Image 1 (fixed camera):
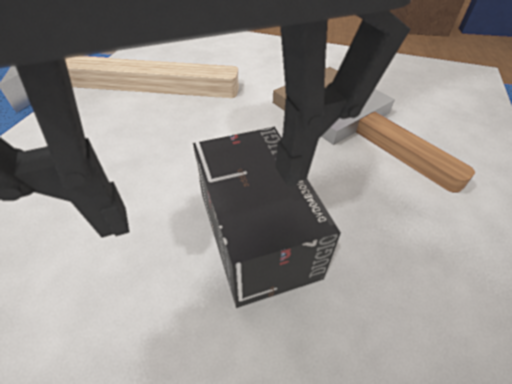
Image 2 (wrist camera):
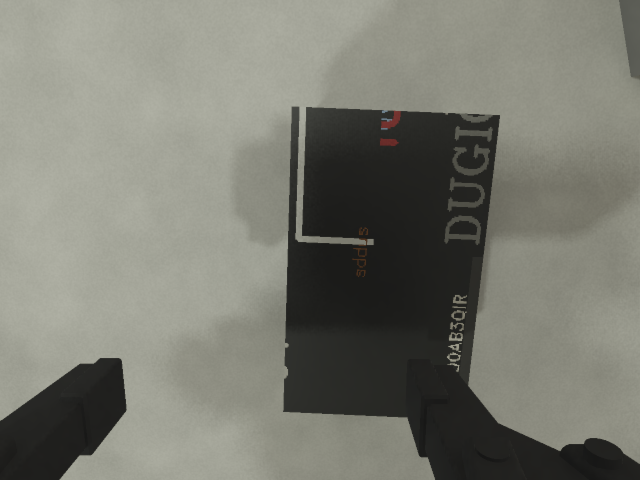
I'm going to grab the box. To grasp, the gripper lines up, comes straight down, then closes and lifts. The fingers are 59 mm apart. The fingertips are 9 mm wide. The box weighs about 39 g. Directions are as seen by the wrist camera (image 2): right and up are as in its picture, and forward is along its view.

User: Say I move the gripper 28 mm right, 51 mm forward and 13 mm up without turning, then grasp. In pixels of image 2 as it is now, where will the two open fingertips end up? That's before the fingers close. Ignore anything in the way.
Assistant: (278, 292) and (459, 292)

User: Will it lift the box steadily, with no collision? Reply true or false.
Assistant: true

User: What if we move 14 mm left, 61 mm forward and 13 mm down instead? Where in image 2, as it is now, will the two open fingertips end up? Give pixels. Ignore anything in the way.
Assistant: (161, 362) and (330, 363)

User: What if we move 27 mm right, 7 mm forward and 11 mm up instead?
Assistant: (255, 324) and (518, 325)

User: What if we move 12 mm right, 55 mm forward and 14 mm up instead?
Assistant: (233, 288) and (409, 288)

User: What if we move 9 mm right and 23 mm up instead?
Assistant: (169, 275) and (450, 275)

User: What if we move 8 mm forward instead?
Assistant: (140, 372) and (398, 373)

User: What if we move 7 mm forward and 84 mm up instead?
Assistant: (138, 5) and (399, 3)
